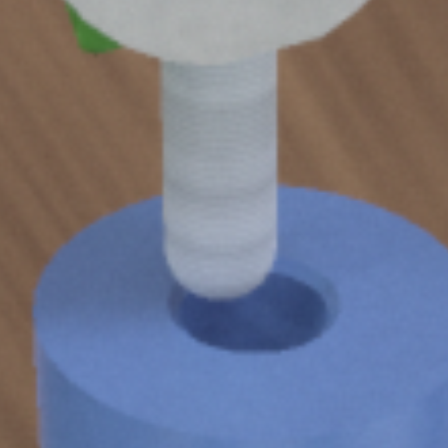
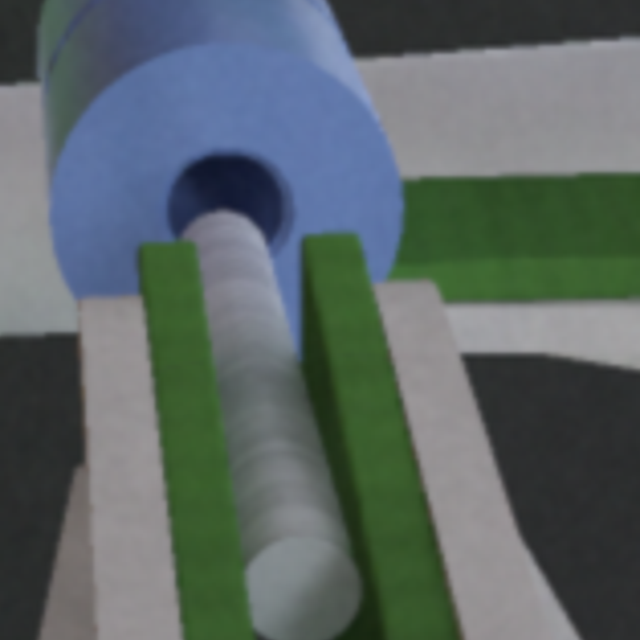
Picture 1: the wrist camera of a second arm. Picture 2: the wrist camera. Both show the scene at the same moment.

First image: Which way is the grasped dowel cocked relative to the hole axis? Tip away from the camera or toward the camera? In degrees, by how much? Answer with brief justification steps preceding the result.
Tip at [220, 289]
10 mm back along its center line: [219, 57]
If it were straight, that would be at [219, 57]
The difference has a component of 0.0 px away from the camera
At about 13.78 px/mm, that's 0.0 / 13.78 = 0.0 mm
Its rear end leans asin(0.0 / 10) = 0° that way
=> 0°
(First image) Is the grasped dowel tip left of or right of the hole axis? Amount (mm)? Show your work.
Tip at [220, 289], hole at [253, 302]
Gap along the axis ≈ 0.4 mm
Pushed straight in, it lands at [220, 297]
Its miss has a component of 32.8 px left
Scale that way ≈ 26.78 px/mm
Offset = 32.8 / 26.78 = 1.2 mm
=> Left, 1.2 mm
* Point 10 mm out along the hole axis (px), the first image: [253, 70]
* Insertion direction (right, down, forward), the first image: [0.06, 0.87, 0.50]
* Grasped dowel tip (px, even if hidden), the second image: [218, 240]
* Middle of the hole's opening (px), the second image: [226, 212]
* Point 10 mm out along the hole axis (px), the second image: [248, 301]
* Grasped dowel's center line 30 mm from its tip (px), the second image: [296, 573]
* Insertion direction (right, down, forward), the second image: [0.00, -0.20, 0.98]
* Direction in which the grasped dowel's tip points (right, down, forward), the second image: [0.00, -0.20, 0.98]
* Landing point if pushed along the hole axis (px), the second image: [217, 237]
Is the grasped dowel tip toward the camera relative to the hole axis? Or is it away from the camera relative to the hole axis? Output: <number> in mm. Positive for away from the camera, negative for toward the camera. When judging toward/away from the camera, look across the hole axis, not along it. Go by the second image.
1.1
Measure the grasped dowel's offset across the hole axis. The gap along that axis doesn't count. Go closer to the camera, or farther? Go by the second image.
Closer.
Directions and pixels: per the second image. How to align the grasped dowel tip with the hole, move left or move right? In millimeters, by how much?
Right, 0.6 mm
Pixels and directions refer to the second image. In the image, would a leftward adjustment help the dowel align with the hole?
No
